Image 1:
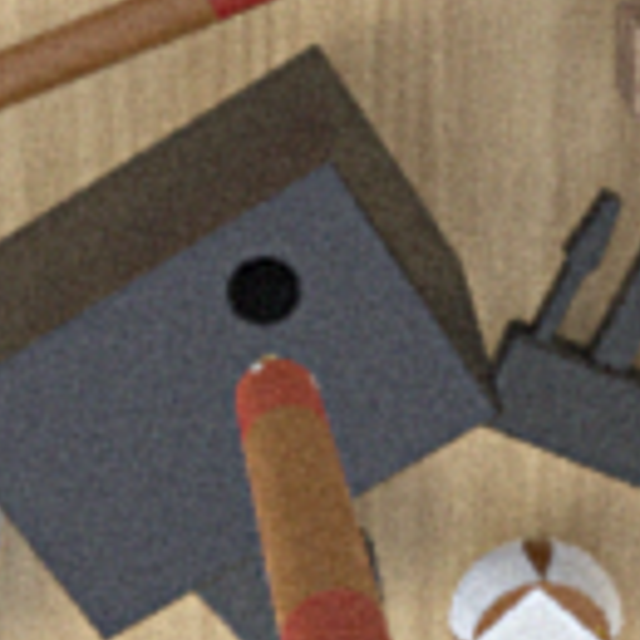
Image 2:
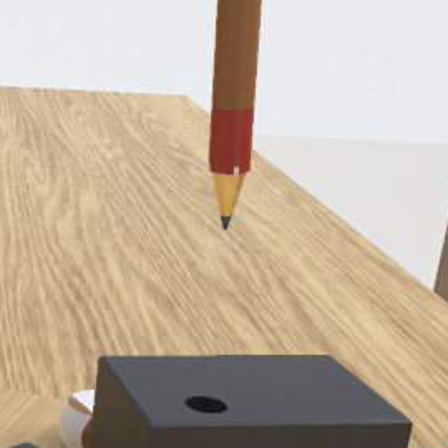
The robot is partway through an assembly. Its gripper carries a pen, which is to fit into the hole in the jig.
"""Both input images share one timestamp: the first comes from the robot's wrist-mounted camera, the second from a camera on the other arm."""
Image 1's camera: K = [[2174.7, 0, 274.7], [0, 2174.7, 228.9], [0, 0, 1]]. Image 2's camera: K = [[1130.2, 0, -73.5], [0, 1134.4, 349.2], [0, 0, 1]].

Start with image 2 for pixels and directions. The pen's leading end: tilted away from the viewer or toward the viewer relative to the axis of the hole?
away
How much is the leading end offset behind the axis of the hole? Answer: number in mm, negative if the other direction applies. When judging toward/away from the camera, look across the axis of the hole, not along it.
-11.7
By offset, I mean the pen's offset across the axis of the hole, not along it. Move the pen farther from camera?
Yes
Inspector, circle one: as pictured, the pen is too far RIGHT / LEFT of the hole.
Left
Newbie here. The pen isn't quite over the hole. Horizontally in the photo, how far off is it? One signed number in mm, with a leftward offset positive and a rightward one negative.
+1.5 mm
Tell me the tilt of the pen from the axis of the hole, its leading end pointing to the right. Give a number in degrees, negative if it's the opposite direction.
+4
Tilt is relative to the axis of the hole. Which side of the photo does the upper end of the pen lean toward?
The left.
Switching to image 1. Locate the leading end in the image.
(266, 356)
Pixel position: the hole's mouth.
(264, 291)
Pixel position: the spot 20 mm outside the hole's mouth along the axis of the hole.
(266, 349)
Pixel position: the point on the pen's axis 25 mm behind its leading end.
(286, 435)
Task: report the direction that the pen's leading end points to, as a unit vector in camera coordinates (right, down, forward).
[-0.08, -0.28, 0.96]
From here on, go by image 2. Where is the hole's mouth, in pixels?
(206, 404)
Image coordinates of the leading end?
(225, 229)
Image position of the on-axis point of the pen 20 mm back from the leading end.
(230, 142)
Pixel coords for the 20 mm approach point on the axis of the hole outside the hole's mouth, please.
(216, 330)
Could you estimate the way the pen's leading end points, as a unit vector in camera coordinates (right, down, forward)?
[0.05, 0.92, 0.40]
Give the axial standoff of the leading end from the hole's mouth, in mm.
48.5
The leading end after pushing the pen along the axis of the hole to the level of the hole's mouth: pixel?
(197, 421)
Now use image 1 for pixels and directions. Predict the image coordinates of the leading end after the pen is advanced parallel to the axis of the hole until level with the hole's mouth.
(260, 211)
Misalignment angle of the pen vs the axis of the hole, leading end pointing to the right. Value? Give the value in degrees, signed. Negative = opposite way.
-4
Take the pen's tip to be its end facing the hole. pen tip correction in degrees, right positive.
4
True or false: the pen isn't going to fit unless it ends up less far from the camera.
False
